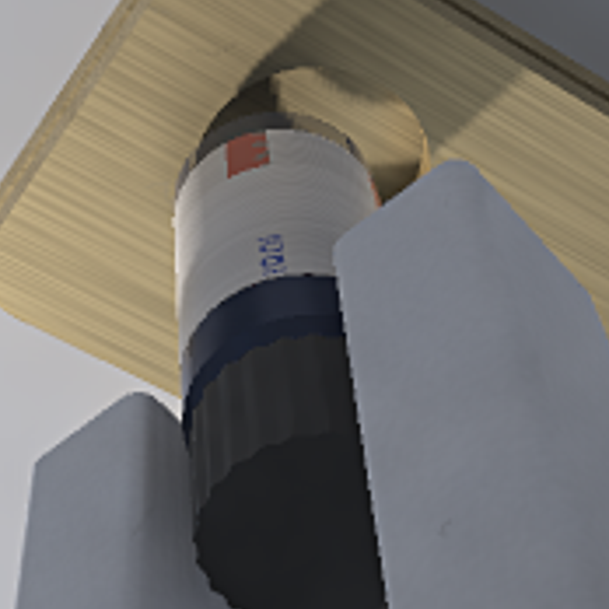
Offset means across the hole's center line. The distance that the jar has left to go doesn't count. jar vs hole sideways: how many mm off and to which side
4 mm, left

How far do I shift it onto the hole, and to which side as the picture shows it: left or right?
4 mm to the right
